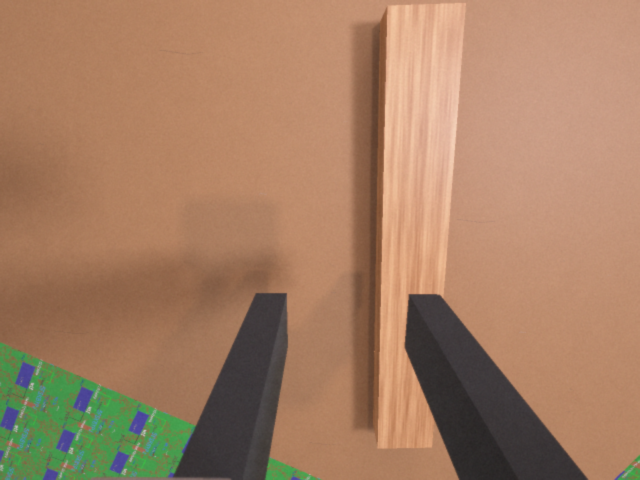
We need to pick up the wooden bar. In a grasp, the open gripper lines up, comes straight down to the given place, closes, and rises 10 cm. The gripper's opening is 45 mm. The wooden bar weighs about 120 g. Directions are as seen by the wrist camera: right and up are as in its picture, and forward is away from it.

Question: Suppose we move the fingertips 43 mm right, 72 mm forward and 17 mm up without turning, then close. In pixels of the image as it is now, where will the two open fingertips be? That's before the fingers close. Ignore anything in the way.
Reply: (372, 261) and (447, 262)

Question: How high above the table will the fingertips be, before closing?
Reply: 14 mm

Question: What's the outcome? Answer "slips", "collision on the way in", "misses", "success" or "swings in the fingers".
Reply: success
